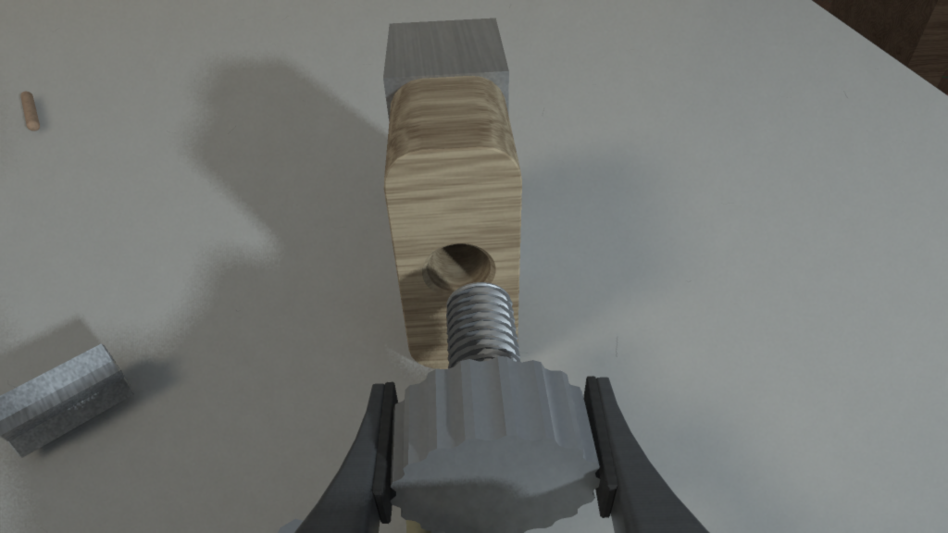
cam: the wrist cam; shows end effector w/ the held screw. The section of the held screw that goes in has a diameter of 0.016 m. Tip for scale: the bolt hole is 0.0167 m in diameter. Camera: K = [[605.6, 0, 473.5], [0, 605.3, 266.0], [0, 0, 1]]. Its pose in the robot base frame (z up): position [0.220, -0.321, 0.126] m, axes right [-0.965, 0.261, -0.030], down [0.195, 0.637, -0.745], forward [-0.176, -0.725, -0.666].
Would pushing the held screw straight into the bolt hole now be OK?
Not yet. Shift the held screw 4.3 mm to the left and 3.1 mm further from the camera. Then slide it straight in.
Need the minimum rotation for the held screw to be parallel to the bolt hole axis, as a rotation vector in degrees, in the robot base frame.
[1, 0, 0]
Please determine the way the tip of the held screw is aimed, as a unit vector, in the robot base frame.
[-0.20, -0.98, 0.03]
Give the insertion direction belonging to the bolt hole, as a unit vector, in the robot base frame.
[-0.20, -0.98, 0.00]
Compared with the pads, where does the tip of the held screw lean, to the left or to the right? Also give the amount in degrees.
Left, 3°
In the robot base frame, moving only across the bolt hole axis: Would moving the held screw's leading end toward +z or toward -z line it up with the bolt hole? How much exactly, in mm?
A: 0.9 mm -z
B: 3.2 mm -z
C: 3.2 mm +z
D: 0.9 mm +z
B
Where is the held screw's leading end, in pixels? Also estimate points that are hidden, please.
[478, 303]
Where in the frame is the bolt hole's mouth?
[459, 271]
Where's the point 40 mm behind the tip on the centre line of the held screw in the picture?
[493, 457]
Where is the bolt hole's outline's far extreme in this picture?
[461, 294]
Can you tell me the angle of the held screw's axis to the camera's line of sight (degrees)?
47°
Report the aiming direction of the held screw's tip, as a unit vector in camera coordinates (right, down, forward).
[-0.06, -0.68, 0.73]
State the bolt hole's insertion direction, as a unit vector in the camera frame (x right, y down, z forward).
[-0.06, -0.66, 0.75]
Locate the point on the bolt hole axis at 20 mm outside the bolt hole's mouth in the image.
[462, 328]
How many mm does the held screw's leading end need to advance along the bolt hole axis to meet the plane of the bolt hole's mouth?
15.3 mm
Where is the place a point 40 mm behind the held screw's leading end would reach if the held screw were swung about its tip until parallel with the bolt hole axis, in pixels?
[493, 454]
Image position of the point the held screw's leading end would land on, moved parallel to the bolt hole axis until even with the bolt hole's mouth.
[474, 261]
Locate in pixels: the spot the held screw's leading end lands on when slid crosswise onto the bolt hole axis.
[461, 314]
